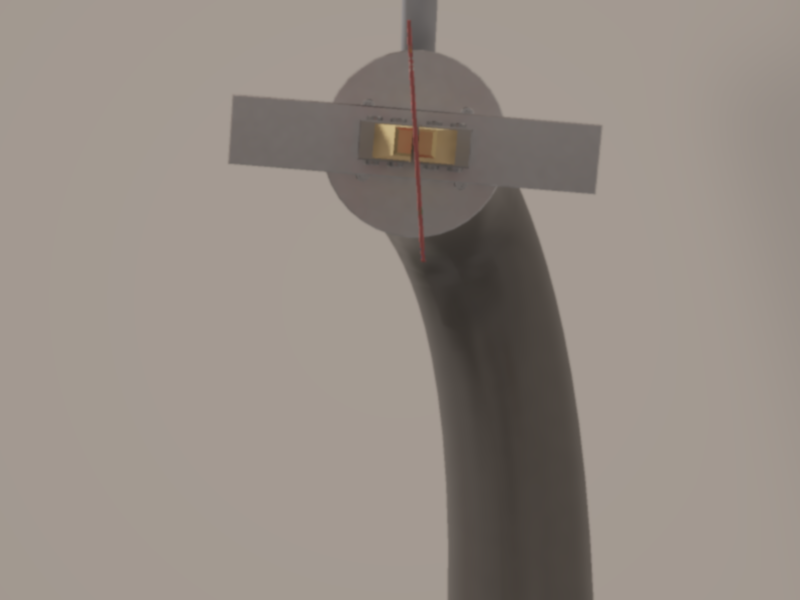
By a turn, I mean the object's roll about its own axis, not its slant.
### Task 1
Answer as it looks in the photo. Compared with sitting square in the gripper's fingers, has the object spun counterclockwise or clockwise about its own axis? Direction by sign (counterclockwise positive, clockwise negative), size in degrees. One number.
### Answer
8
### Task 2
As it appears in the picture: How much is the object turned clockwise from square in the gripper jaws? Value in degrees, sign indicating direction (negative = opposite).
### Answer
-8
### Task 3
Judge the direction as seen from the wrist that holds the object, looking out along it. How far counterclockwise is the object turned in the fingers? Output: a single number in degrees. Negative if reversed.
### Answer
-8
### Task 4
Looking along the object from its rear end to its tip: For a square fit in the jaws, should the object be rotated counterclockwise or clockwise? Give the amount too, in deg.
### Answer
counterclockwise, 8 degrees
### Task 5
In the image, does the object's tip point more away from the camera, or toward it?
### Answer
toward
